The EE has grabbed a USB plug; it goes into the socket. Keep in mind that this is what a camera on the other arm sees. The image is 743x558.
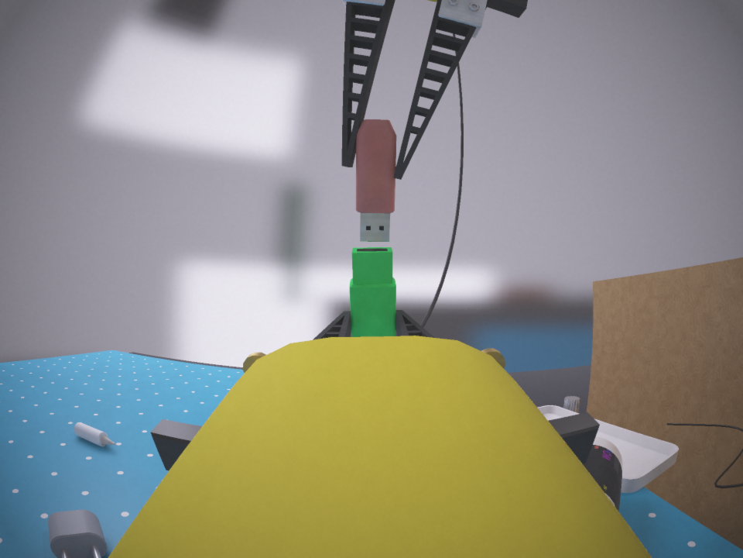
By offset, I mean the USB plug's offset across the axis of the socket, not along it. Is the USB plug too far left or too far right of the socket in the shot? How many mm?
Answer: Right, 1.1 mm

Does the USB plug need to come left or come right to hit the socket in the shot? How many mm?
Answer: Left, 1.1 mm

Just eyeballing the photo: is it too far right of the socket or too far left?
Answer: It's too far right.

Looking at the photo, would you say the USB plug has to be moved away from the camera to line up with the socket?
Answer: No

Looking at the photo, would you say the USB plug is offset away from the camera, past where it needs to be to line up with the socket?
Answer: Yes

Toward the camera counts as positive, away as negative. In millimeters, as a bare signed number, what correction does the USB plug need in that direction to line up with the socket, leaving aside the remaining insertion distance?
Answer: 3.9

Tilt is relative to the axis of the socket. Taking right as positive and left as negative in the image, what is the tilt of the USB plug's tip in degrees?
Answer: -2°

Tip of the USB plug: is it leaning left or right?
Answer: Left.

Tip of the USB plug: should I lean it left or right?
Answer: Right.
